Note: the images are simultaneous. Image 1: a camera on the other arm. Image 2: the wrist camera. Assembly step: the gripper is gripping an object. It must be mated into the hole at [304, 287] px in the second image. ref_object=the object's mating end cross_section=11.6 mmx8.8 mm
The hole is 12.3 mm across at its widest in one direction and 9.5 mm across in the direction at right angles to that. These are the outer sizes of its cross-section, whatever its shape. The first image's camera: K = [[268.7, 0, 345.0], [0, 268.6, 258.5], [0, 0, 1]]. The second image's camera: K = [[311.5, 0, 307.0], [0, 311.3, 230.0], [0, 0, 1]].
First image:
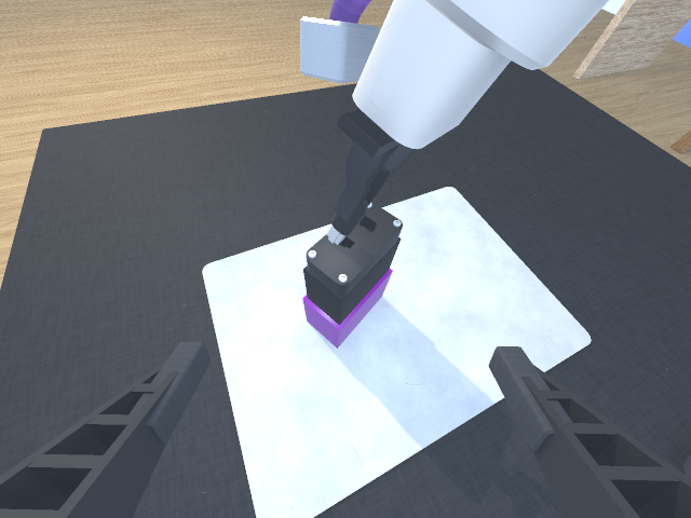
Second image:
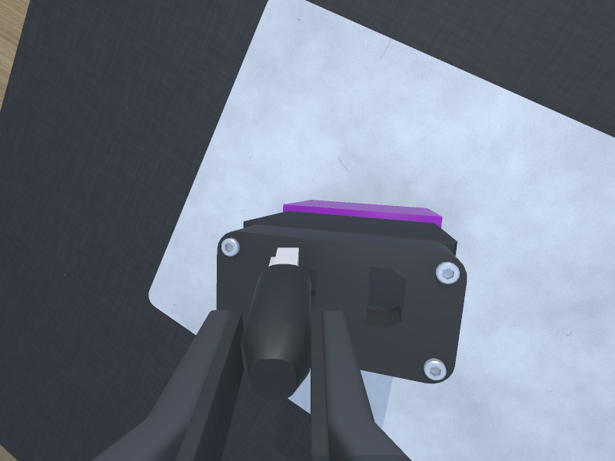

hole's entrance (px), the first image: [346, 241]
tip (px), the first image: [334, 238]
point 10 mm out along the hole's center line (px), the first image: [347, 233]
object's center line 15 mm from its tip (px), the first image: [342, 226]
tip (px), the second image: [288, 263]
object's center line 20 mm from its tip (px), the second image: [283, 301]
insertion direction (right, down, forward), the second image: [0.26, -0.13, 0.96]
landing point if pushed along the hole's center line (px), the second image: [290, 262]
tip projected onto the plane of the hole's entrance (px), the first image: [334, 239]
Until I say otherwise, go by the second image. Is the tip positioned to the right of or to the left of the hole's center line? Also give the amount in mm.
4.7 mm left
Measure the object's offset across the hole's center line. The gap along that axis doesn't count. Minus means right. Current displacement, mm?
4.7 mm
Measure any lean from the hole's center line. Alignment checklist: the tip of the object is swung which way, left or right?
left
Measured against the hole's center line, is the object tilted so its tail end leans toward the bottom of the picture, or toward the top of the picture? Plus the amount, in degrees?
15.1° down
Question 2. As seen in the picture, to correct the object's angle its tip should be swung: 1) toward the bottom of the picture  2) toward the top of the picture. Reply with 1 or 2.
1
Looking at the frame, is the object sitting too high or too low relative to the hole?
Too high
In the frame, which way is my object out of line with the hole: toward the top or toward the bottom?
top
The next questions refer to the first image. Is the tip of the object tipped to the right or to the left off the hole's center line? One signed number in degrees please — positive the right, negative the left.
-20.4
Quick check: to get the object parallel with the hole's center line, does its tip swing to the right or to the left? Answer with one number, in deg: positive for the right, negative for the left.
20.4
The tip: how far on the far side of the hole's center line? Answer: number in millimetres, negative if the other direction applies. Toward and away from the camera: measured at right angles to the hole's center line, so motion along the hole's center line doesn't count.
0.7
